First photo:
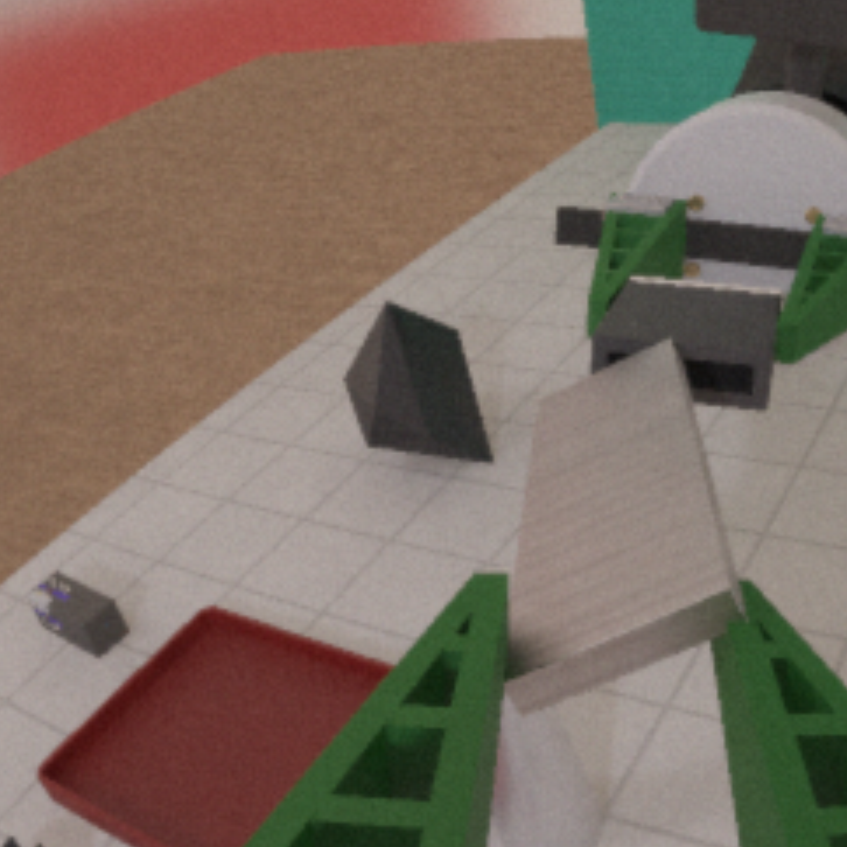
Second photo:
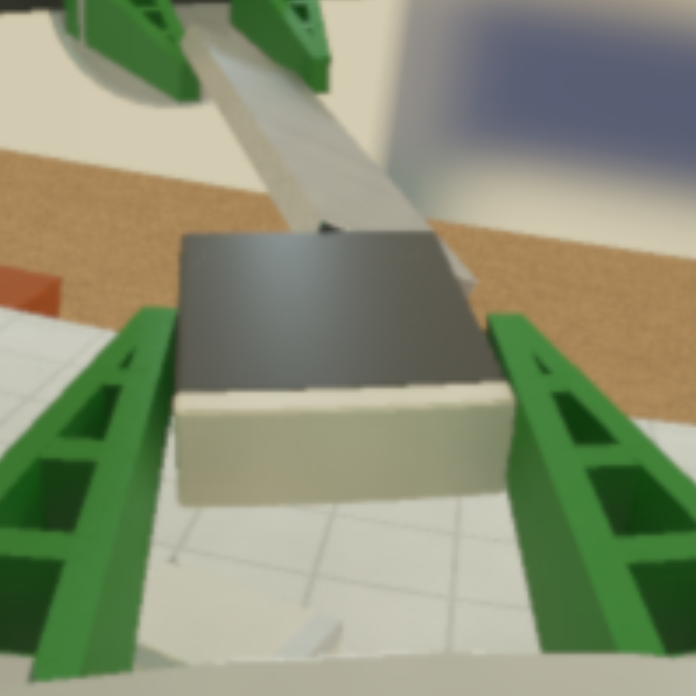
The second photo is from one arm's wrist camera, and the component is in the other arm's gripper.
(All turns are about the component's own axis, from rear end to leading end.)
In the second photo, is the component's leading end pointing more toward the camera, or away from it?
Toward

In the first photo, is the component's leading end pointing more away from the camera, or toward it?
Away

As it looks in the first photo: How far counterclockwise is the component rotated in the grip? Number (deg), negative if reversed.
28
